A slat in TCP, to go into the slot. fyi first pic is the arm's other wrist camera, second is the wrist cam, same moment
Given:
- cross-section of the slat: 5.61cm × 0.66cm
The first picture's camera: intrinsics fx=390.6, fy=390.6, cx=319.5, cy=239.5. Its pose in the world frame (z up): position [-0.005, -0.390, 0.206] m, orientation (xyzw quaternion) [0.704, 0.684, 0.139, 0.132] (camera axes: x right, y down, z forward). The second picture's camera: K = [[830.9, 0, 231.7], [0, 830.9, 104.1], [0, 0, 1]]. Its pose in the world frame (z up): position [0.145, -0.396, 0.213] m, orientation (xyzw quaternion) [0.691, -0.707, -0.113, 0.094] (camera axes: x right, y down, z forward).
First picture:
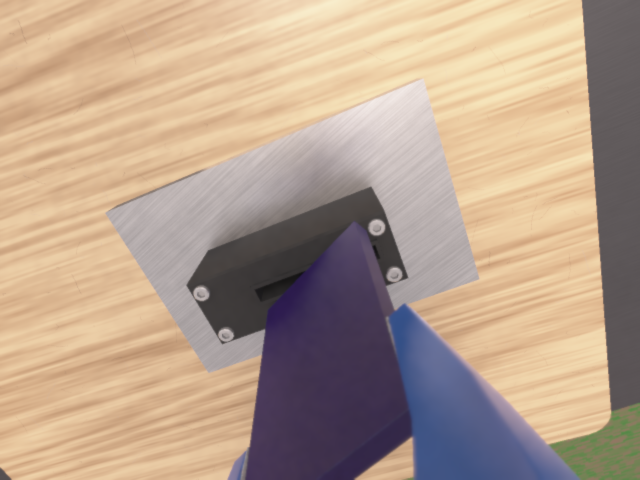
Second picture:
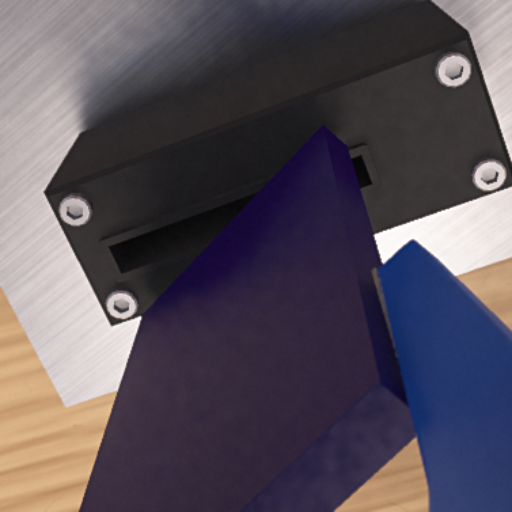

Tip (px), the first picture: [314, 271]
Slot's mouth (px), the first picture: [316, 274]
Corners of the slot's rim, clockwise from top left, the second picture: [108, 246], [361, 154], [372, 184], [121, 274]

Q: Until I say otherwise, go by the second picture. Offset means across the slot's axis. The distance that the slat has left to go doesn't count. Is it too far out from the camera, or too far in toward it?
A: Too far out from the camera, 2.5 mm.

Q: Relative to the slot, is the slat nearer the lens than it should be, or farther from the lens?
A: Farther

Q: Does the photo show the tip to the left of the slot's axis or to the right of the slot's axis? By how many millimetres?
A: Right, 0.8 mm

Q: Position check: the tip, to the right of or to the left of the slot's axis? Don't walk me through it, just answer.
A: Right
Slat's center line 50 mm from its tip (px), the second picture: [228, 362]
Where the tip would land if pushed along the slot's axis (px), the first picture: [314, 269]

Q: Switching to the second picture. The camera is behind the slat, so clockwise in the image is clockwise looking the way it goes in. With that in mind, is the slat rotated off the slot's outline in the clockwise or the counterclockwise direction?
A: It's rotated off in the counterclockwise direction.
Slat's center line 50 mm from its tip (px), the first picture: [319, 352]

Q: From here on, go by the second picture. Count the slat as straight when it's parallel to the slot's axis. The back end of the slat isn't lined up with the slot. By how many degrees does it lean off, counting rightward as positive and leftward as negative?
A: -2°
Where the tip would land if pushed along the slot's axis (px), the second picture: [241, 227]

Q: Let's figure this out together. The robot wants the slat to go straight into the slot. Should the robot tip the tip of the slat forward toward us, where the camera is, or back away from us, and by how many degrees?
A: Forward toward us, 3 degrees.
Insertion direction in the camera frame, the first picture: [-0.01, -0.38, 0.93]
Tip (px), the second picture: [241, 232]
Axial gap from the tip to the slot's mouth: 2.6 mm
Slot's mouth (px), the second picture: [238, 215]
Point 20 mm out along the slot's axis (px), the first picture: [316, 297]

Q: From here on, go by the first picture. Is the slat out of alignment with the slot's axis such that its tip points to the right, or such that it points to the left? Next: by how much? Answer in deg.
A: Left, 1°
